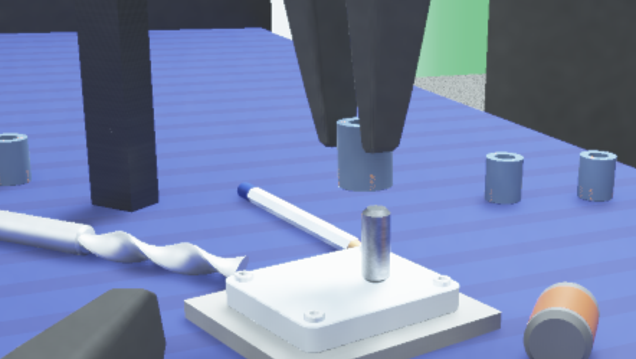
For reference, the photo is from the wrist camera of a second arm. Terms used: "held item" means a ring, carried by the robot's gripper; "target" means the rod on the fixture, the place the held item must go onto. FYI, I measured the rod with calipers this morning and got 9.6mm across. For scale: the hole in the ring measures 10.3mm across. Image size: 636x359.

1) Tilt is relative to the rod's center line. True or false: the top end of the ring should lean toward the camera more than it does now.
True
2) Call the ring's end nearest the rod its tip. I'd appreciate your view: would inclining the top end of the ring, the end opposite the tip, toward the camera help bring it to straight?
Yes
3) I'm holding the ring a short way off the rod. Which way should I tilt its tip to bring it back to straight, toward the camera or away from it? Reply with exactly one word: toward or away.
away
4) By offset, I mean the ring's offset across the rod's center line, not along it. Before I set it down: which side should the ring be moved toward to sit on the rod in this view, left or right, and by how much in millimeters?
Right, 3.5 millimeters
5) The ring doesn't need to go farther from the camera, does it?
No, it doesn't.
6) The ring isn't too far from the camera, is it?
Yes, it is.
